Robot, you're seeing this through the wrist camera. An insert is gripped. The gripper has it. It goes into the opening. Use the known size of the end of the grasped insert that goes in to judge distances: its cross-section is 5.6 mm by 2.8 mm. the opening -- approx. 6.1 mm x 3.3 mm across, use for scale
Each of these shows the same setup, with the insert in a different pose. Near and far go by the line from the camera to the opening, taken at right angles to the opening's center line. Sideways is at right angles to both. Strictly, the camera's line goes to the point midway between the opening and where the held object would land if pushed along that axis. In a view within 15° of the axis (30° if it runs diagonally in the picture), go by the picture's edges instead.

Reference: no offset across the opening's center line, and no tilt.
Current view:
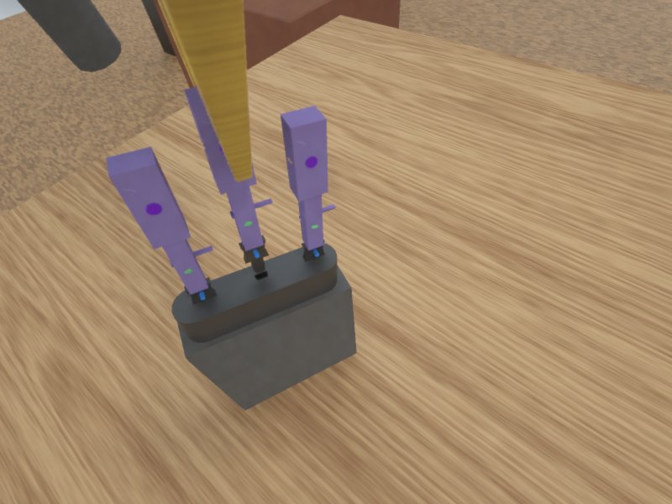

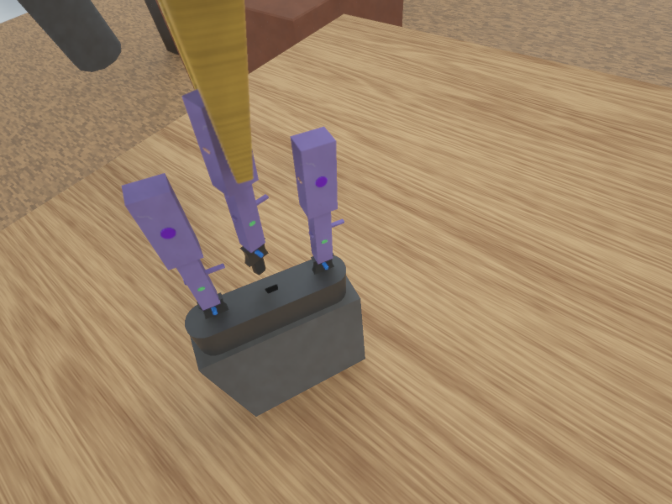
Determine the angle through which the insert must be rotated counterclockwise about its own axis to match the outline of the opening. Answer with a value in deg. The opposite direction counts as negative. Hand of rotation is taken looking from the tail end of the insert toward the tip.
-21

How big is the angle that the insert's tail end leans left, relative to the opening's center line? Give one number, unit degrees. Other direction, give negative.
-1

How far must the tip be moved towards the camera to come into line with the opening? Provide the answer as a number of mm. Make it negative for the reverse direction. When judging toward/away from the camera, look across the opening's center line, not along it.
4
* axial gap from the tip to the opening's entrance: 9 mm

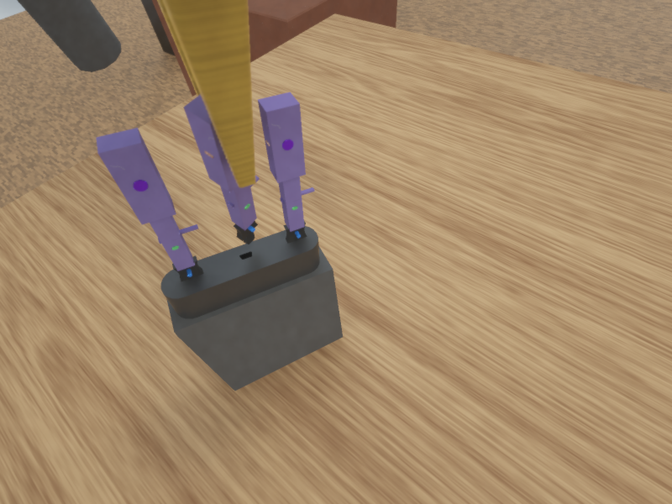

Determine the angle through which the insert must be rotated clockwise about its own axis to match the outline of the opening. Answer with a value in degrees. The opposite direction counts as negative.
30

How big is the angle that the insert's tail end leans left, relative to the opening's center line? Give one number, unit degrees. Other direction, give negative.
0

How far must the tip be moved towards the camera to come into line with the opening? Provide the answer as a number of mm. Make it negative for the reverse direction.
1
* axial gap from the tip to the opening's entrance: 8 mm
